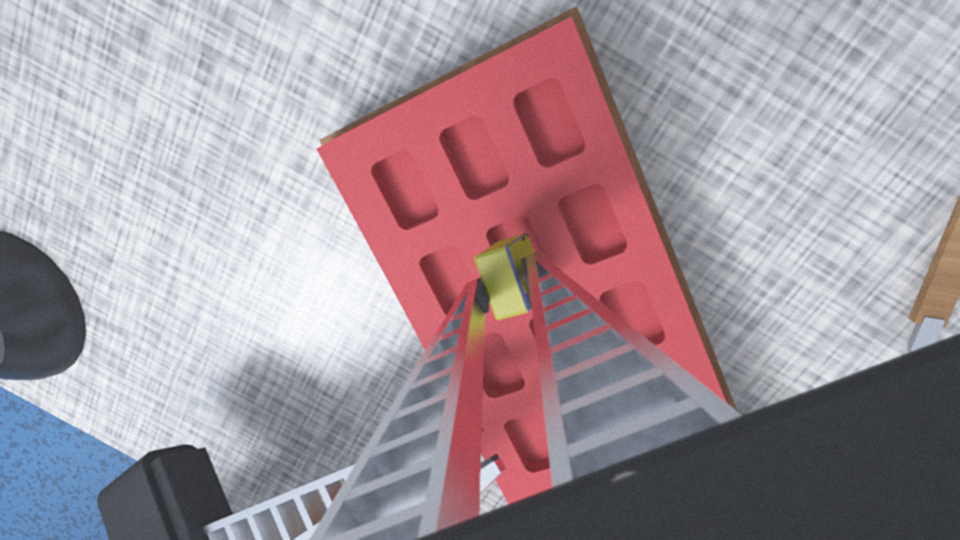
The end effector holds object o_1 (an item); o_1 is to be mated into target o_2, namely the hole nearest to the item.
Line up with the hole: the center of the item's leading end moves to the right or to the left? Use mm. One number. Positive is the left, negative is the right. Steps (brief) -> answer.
Leading end at [522, 265], hole at [519, 254]
Gap along the axis ≈ 5.1 mm
Pushed straight in, it lands at [523, 260]
Its miss has a component of 5.8 px to the right
Scale that way ≈ 3.09 px/mm
Offset = 5.8 / 3.09 = 1.9 mm
Answer: 1.9
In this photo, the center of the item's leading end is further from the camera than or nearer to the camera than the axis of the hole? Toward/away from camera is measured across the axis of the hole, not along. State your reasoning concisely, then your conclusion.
Leading end at [522, 265], hole at [519, 254]
Gap along the axis ≈ 5.1 mm
Pushed straight in, it lands at [523, 260]
Its miss has a component of 4.1 px further from the camera
Scale that way ≈ 2.91 px/mm
Offset = 4.1 / 2.91 = 1.4 mm
Answer: Further
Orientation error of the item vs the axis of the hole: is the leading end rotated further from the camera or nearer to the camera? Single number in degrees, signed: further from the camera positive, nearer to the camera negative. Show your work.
Leading end at [522, 265]
20 mm back along its center line: [504, 281]
If it were straight, that would be at [516, 289]
The difference has a component of 4.0 px nearer to the camera
At about 3.25 px/mm, that's 4.0 / 3.25 = 1.2 mm
Its back end leans asin(1.2 / 20) = 3° that way, so its leading end points further from the camera
Answer: 3
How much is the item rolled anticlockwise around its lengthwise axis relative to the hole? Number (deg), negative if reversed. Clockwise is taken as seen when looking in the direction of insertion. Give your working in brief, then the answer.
Across its leading end, its midline runs from [513, 239] to [531, 291]
Matched to the hole, that would run from [511, 239] to [533, 291]
So it's rolled about 4° clockwise
Answer: -4
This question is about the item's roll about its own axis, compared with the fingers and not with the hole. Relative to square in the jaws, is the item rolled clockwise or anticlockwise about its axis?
Clockwise
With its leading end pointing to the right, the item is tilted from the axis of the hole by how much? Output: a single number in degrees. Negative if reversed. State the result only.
11
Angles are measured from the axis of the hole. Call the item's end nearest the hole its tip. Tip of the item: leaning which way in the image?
Right
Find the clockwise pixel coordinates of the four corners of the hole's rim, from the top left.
[482, 230], [525, 212], [555, 278], [513, 294]
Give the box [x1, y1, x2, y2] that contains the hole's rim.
[482, 212, 555, 294]
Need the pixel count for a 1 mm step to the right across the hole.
3.1
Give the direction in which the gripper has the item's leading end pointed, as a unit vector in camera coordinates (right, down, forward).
[0.32, -0.23, 0.92]
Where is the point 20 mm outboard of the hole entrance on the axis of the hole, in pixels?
[512, 276]
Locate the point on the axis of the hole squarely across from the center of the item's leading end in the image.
[517, 260]
